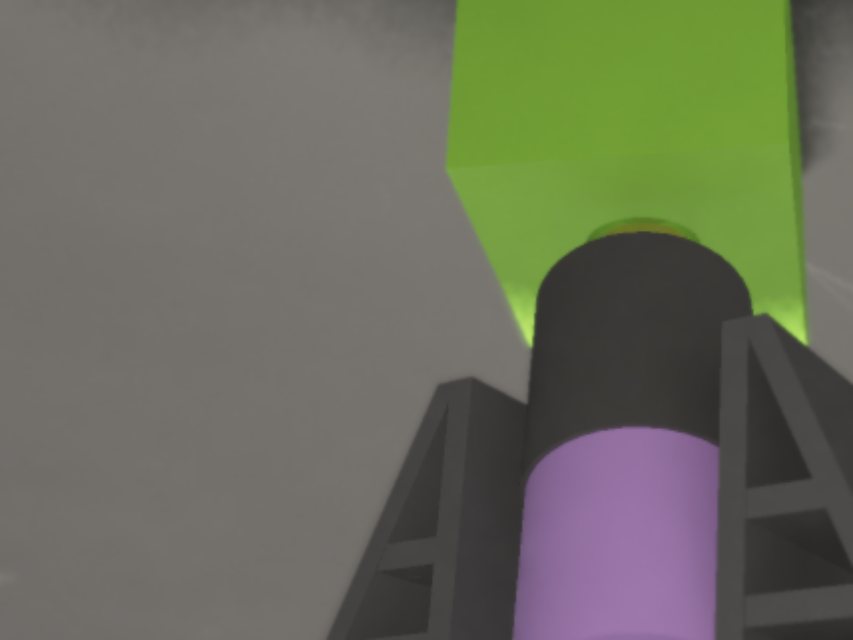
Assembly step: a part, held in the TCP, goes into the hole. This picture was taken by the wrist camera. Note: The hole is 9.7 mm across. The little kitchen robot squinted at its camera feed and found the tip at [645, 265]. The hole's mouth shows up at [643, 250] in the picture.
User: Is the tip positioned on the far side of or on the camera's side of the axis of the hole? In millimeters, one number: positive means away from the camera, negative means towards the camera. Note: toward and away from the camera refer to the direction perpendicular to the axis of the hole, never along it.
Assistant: -5.7

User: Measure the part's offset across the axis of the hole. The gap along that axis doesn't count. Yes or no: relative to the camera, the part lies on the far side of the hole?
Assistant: No

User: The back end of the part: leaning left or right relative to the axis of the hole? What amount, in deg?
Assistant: 0.5° left

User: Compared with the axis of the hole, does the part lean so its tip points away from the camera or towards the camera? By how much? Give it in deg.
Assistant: 16.5° away

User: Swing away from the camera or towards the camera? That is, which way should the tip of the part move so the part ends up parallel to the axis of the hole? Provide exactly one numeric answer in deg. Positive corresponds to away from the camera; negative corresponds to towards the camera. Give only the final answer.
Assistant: -16.5

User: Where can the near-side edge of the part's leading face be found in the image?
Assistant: [645, 222]

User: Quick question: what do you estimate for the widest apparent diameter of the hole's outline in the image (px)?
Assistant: 114

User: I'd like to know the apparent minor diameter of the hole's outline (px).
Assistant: 61

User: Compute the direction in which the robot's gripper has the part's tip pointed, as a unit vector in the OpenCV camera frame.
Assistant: [0.00, -0.79, 0.61]

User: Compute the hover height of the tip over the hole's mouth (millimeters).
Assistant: 4.8

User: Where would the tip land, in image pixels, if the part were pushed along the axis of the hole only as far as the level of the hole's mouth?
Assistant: [645, 212]

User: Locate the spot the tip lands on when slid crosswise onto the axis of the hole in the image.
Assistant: [643, 301]
